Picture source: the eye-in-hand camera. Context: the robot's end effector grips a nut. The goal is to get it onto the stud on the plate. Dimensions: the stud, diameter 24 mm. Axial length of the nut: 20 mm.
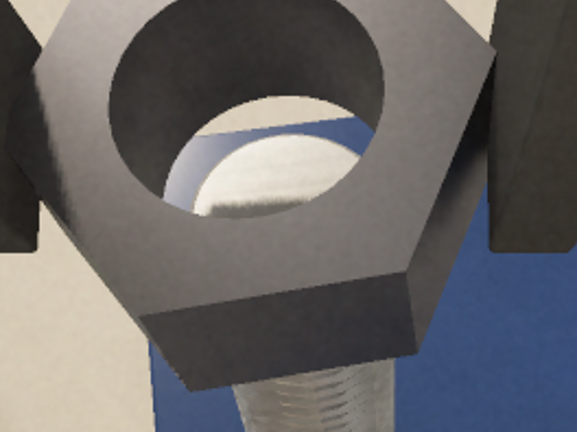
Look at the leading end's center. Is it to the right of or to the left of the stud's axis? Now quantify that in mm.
left, 0.7 mm

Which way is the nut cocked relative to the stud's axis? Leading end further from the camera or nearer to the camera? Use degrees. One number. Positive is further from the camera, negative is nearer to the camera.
2.6

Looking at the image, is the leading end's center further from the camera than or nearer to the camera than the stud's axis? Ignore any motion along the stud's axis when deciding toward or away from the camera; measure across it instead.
nearer

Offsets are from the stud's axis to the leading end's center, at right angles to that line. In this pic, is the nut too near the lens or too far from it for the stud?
Too near

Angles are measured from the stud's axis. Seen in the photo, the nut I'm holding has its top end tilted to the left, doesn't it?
Yes

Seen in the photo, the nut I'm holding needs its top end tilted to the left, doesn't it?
No
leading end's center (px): [280, 198]
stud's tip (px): [289, 217]
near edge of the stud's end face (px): [302, 303]
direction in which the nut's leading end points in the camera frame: [0.07, 0.37, 0.93]
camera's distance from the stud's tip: 14.4 cm
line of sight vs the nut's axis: 28.2°
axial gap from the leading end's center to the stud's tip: 12.3 mm
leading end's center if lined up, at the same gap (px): [280, 159]
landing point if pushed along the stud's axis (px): [289, 254]
